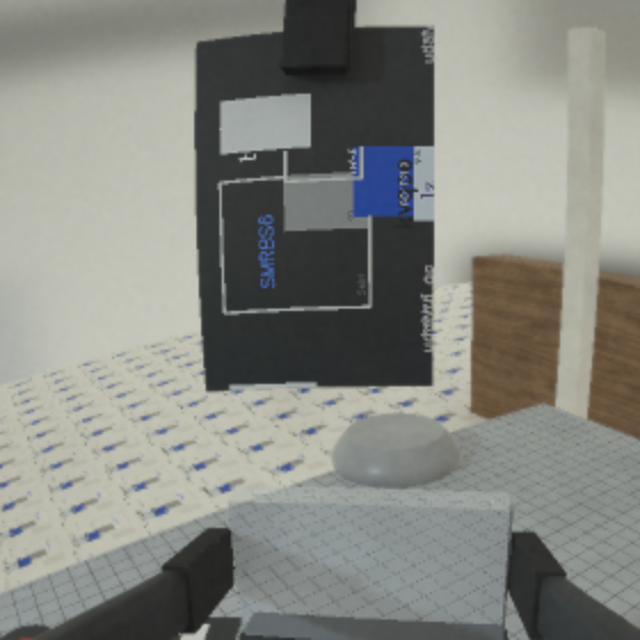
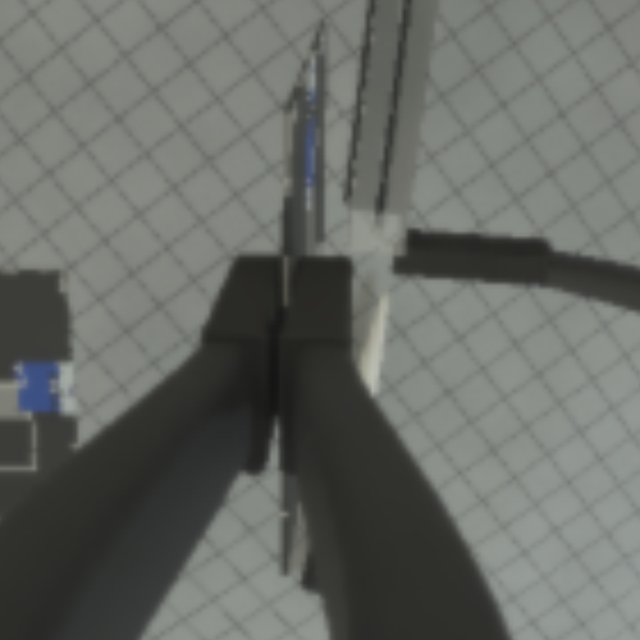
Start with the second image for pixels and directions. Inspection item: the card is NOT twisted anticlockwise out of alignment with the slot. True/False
False
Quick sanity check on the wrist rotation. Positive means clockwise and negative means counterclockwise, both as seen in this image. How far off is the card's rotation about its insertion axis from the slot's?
-6°
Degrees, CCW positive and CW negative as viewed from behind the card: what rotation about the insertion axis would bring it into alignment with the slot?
-6°
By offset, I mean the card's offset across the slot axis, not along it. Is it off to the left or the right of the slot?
left
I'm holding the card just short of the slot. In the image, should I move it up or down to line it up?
up
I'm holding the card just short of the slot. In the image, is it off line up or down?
down
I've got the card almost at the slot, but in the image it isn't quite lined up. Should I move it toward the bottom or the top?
top
